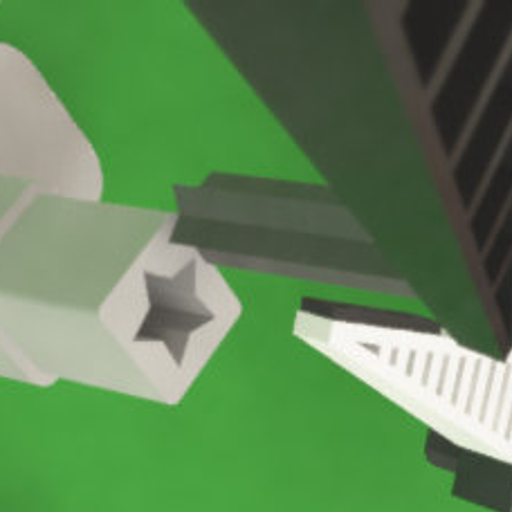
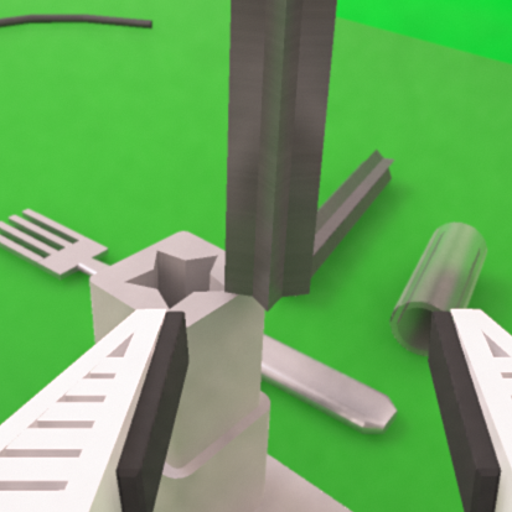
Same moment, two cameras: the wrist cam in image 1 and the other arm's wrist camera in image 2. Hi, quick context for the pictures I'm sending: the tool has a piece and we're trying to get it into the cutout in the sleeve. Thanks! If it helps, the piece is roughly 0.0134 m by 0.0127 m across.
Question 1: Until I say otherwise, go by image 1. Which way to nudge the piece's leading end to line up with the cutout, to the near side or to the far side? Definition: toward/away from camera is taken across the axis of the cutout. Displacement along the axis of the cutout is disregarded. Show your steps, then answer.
Image 1: tip at (198, 216), cutout at (174, 310)
Image 2: tip at (266, 285), cutout at (180, 276)
Let g be the gap along the axis, d the offset away from image 1's camera, and s the offset downward in image 1
s ≈ -14.1 mm
In image 1 it looks 1.3 mm out along the axis: 0.7 g + 0.71 d + 0.03 s = 1.3
In image 2 it looks -1.7 mm out along the axis: 0.82 g - 0.56 d + 0.09 s = -1.7
Solving: g = 0.7 mm, d = 1.8 mm
So: near side
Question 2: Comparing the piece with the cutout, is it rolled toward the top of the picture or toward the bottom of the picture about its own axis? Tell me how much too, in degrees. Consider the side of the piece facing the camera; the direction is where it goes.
6° down
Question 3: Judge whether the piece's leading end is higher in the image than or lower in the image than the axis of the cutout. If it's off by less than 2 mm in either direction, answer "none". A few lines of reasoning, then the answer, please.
Tip at (198, 216), cutout at (174, 310)
Gap along the axis ≈ 0.7 mm
Pushed straight in, it lands at (195, 215)
Its miss has a component of 97.1 px toward the top of the picture
Scale that way ≈ 6.91 px/mm
Offset = 97.1 / 6.91 = 14.1 mm
So: higher
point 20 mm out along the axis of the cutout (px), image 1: (277, 330)
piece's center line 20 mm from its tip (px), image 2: (273, 172)
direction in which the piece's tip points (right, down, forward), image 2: [-0.08, 0.86, 0.50]
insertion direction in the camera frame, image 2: [-0.08, 0.86, 0.50]
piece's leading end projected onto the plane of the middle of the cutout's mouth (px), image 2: (266, 288)
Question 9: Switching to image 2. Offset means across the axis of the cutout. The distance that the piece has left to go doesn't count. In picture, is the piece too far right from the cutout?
Yes
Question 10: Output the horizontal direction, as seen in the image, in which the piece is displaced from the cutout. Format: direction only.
right
